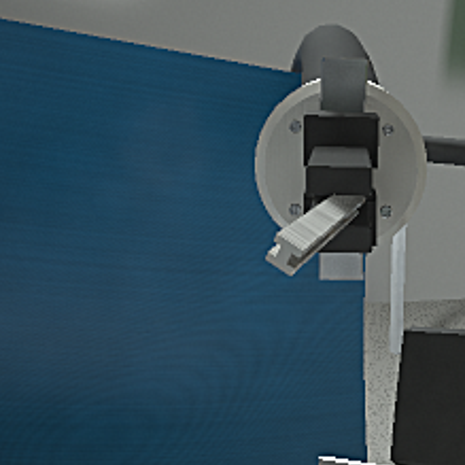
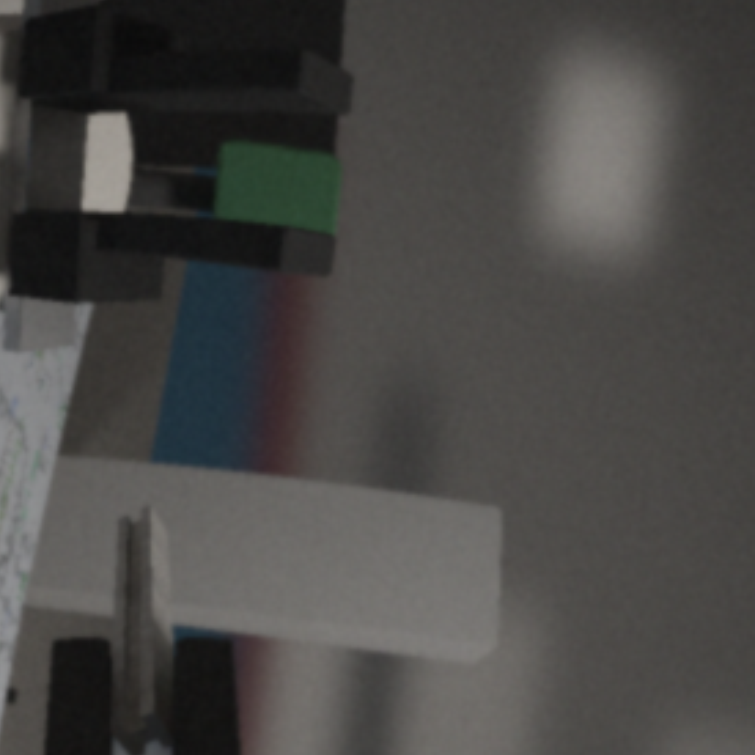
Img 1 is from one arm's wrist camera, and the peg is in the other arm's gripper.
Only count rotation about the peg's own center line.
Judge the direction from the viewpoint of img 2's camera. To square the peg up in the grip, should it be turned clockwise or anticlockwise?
clockwise
